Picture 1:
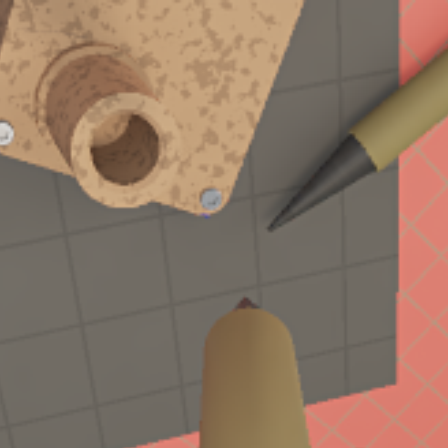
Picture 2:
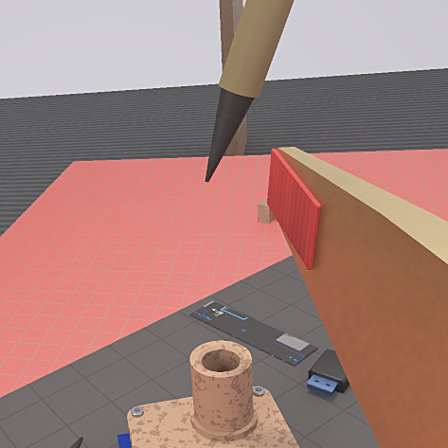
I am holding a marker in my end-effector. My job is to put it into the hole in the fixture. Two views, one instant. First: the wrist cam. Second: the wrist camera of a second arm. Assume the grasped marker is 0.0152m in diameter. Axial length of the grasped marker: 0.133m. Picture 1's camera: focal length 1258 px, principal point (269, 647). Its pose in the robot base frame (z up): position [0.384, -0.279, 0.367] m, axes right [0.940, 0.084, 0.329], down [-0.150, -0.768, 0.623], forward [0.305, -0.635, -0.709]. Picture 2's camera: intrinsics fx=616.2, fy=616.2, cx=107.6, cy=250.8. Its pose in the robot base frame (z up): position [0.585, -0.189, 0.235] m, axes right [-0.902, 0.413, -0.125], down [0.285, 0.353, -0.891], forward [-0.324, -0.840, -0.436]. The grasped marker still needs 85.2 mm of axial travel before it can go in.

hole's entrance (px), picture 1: (126, 151)
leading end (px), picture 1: (245, 300)
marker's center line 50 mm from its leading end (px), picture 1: (250, 376)
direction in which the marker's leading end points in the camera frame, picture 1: [-0.03, -0.48, 0.88]
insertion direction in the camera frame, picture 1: [-0.33, -0.62, 0.71]
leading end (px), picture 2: (206, 181)
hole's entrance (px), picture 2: (220, 358)
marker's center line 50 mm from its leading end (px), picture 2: (251, 53)
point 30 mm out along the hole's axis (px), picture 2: (217, 301)
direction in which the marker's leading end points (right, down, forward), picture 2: [-0.24, 0.85, 0.46]
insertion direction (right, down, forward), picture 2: [0.12, 0.89, 0.44]
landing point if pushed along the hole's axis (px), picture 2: (217, 359)
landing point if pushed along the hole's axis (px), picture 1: (134, 150)
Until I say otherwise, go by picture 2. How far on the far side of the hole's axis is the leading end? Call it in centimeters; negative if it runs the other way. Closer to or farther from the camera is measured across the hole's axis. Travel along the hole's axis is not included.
-0.12
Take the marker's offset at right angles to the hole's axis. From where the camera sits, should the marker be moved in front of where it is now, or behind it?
behind
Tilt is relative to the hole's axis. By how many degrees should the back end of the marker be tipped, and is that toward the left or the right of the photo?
21°, toward the left.
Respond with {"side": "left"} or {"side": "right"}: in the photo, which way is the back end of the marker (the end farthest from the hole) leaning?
{"side": "right"}
